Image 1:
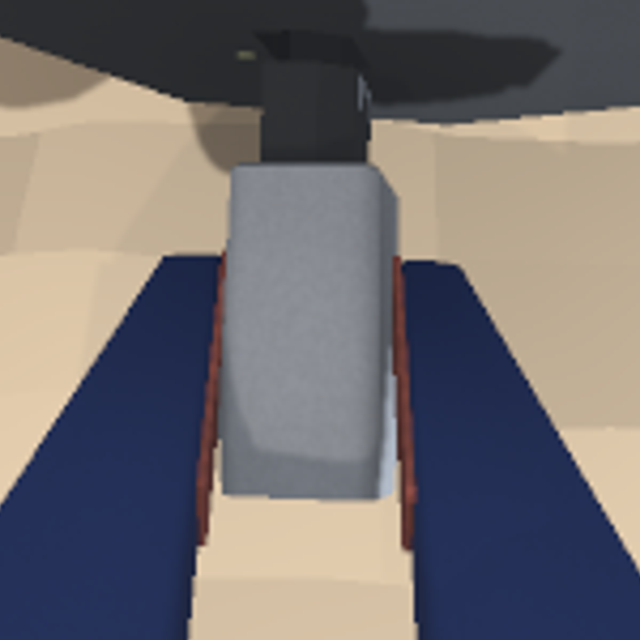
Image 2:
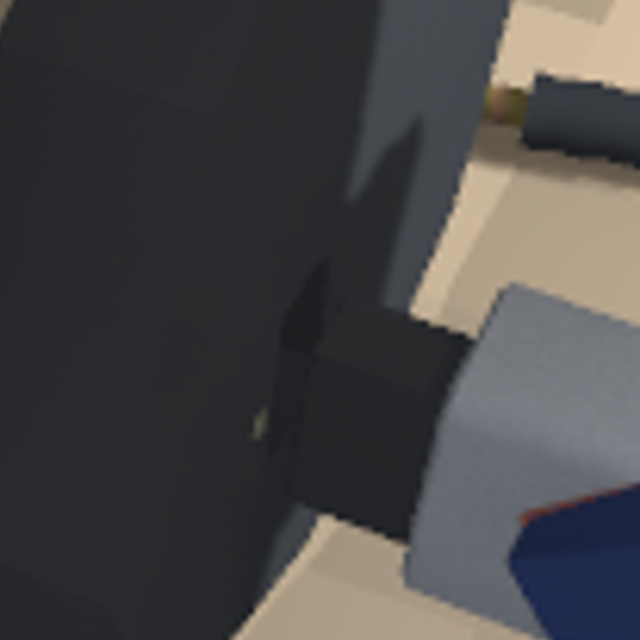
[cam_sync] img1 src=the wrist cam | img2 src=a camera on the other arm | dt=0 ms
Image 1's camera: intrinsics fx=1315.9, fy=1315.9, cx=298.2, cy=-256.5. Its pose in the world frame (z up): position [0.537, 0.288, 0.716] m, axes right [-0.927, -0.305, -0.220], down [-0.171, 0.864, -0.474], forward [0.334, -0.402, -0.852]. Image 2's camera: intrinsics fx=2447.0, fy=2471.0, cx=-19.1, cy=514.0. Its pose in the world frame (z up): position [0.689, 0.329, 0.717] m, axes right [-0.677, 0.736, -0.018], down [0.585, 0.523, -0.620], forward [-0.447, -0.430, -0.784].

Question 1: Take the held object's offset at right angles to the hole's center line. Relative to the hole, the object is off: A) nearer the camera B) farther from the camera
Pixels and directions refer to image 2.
B
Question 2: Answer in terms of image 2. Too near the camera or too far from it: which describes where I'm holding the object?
Too far from it.
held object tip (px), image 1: (320, 78)
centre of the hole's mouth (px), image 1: (315, 53)
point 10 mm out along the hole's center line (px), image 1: (311, 144)
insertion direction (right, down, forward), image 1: [0.05, -0.88, 0.48]
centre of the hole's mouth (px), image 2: (298, 353)
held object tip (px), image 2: (320, 387)
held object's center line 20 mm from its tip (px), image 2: (561, 476)
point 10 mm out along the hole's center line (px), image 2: (418, 396)
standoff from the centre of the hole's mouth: 2.1 mm
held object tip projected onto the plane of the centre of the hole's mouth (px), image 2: (295, 378)
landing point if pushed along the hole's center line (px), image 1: (321, 60)
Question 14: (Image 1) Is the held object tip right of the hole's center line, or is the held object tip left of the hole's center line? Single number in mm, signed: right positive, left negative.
0.7
